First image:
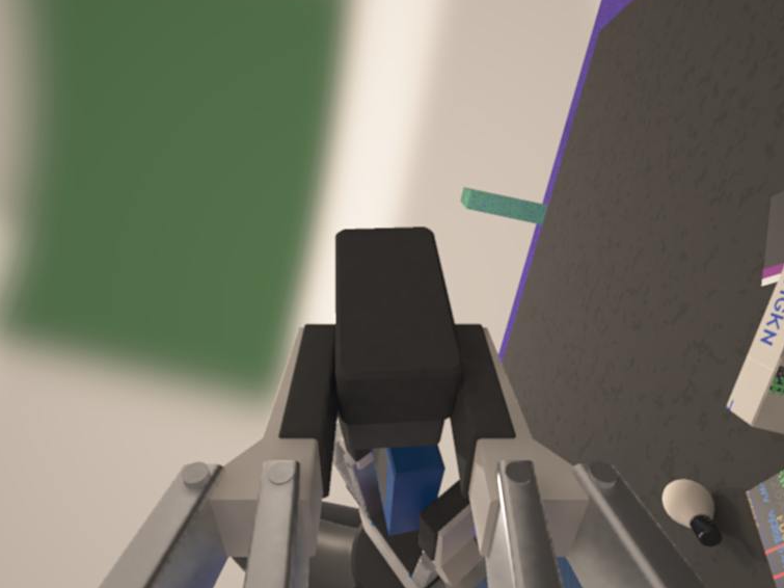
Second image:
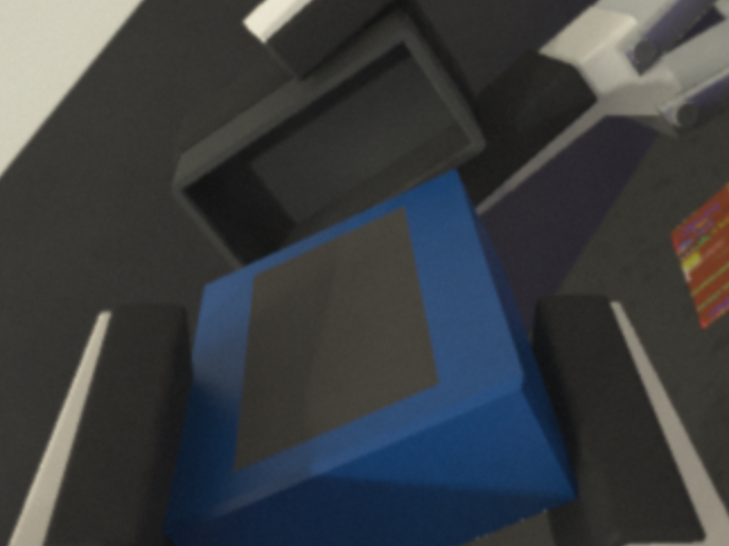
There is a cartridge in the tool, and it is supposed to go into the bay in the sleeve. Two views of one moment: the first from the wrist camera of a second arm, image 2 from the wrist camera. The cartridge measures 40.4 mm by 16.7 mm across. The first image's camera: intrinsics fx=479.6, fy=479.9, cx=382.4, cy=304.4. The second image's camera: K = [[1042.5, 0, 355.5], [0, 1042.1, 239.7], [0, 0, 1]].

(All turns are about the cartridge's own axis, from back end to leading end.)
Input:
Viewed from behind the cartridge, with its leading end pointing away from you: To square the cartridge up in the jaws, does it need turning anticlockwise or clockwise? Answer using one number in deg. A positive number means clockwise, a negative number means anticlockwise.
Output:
26
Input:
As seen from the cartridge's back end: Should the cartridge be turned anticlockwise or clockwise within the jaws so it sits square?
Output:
clockwise
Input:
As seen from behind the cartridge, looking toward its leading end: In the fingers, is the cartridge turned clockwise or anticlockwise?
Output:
anticlockwise
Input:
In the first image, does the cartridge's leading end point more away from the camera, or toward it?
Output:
toward
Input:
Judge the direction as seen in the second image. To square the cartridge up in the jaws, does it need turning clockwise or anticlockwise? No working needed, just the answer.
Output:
clockwise
